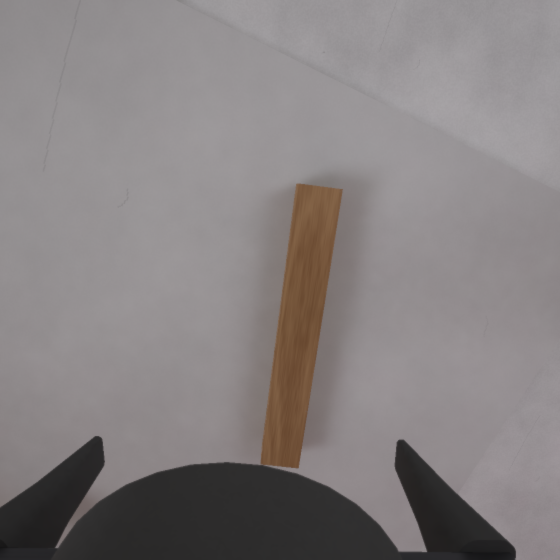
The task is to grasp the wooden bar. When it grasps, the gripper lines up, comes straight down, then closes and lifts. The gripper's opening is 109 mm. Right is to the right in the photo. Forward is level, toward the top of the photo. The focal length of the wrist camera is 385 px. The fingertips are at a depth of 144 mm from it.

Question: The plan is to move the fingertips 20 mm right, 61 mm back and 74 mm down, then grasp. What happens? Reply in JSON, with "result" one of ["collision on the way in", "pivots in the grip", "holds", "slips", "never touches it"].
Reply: {"result": "holds"}

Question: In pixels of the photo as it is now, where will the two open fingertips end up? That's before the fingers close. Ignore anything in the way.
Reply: [203, 457] and [385, 459]

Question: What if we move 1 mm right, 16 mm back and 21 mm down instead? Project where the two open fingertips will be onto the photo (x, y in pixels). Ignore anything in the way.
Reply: [132, 451] and [381, 453]

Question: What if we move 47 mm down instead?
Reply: [146, 387] and [367, 390]

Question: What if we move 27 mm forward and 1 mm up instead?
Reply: [94, 386] and [401, 390]

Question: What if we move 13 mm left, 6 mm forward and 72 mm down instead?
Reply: [137, 354] and [335, 356]

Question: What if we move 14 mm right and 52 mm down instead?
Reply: [177, 382] and [393, 385]

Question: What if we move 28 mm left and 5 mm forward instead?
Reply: [25, 438] and [319, 441]

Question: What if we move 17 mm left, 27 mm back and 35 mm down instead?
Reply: [106, 450] and [334, 453]
